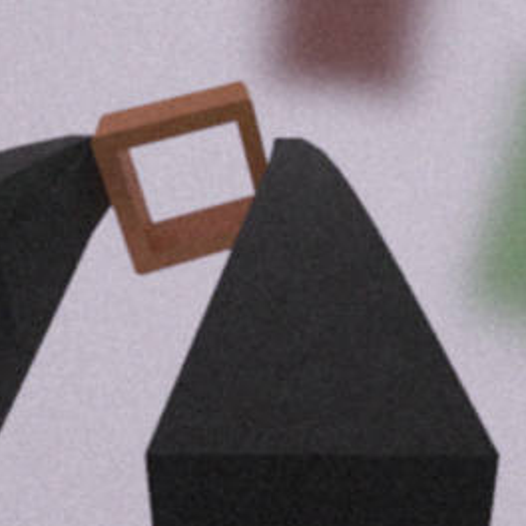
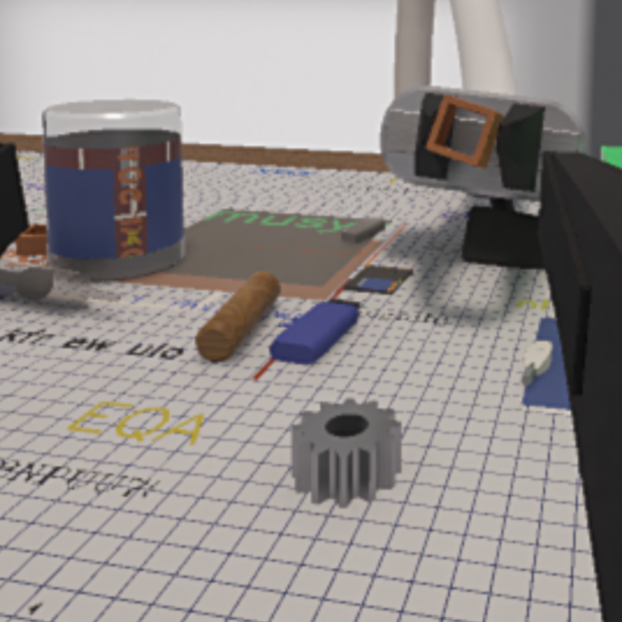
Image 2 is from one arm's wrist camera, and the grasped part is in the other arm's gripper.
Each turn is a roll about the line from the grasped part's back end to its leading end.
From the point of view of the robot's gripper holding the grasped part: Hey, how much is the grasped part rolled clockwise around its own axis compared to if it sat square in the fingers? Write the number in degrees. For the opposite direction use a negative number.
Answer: -12.0
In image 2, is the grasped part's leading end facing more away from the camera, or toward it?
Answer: toward
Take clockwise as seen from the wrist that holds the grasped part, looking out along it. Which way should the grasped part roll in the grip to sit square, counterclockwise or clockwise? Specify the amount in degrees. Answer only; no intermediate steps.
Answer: clockwise, 12.0 degrees
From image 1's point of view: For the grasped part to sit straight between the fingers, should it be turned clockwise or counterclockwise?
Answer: clockwise
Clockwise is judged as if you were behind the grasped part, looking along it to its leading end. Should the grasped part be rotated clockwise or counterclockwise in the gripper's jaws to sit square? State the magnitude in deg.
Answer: clockwise, 12.0 degrees
